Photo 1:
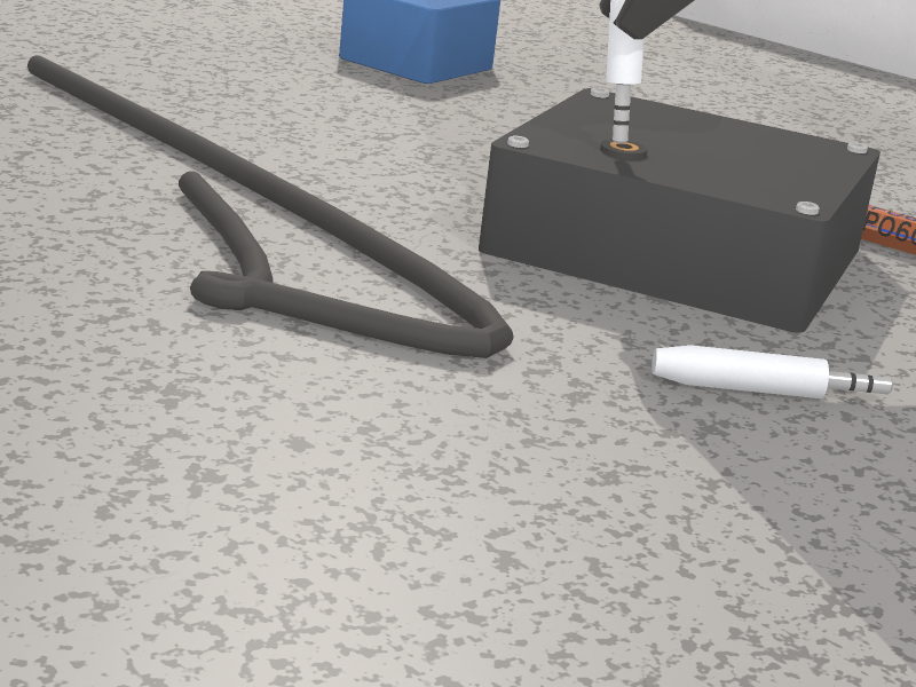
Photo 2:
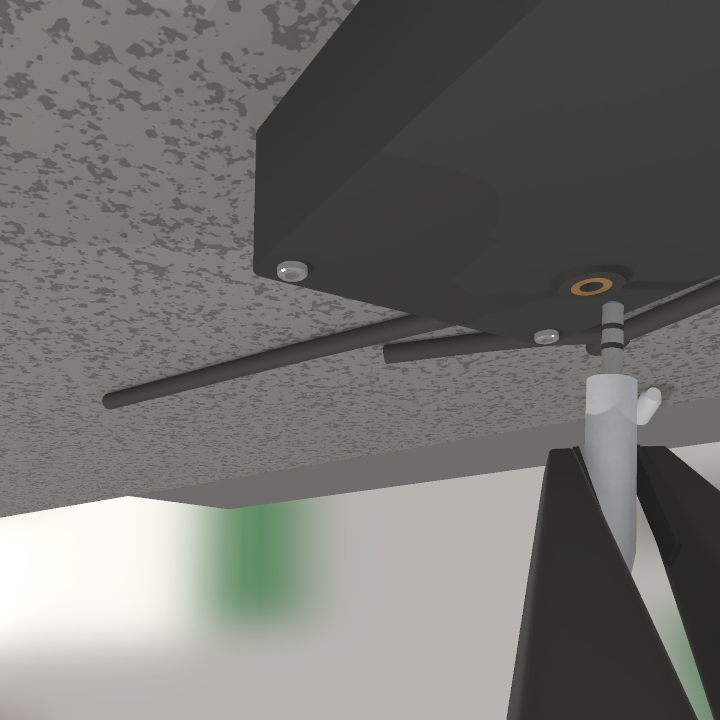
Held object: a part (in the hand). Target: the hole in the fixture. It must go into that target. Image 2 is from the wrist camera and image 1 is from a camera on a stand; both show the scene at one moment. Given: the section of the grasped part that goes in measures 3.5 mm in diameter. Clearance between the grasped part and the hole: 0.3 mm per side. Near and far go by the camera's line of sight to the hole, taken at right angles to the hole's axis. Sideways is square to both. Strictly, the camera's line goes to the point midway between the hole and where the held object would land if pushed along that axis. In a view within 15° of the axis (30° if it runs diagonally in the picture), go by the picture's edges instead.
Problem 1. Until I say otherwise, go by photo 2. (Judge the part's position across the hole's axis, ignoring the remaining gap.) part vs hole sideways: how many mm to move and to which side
3.1 mm, left
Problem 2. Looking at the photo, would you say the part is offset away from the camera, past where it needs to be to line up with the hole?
Yes
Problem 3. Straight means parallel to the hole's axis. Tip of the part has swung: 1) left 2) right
2
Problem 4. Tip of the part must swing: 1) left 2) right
1
